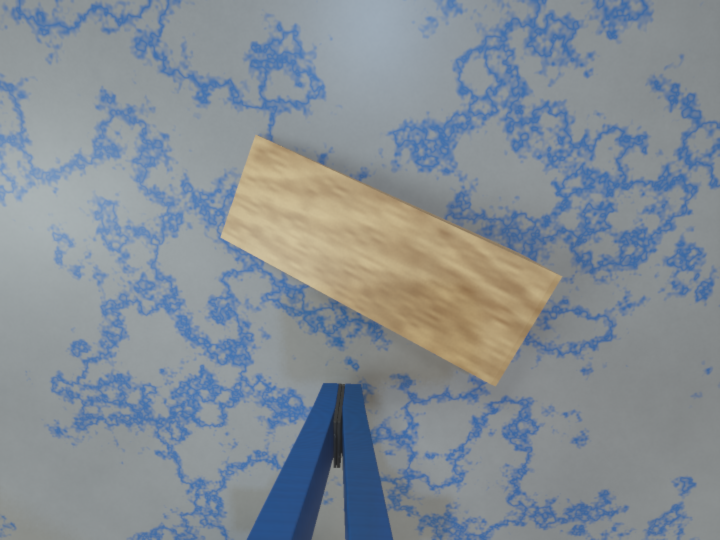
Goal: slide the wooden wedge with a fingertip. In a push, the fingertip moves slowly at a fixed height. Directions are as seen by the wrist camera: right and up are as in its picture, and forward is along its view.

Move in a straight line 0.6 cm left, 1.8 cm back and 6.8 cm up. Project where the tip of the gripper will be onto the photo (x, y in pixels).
(324, 245)

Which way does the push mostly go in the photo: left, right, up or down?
up

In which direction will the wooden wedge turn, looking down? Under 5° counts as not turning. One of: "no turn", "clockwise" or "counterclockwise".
clockwise
